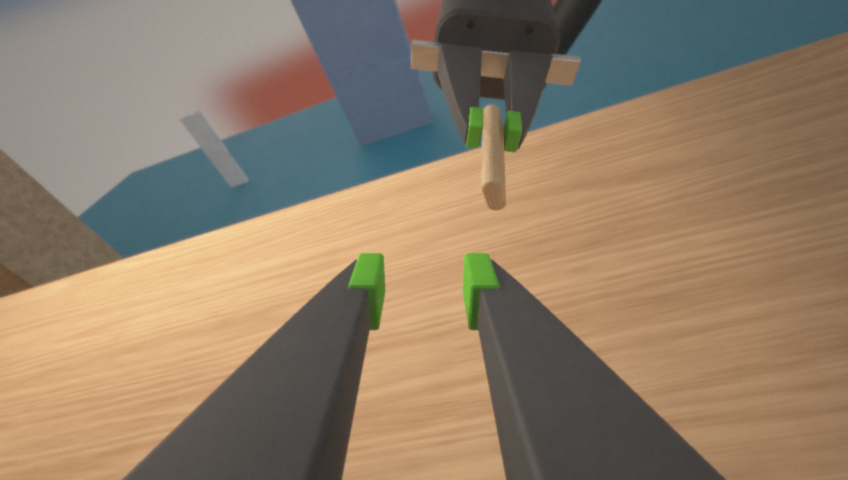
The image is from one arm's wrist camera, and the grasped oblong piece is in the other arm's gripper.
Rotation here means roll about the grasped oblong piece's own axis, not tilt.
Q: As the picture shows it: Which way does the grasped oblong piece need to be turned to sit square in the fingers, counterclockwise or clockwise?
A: Clockwise

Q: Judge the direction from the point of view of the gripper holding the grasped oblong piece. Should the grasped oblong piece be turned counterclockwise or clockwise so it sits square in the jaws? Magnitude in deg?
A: Counterclockwise, 23 deg
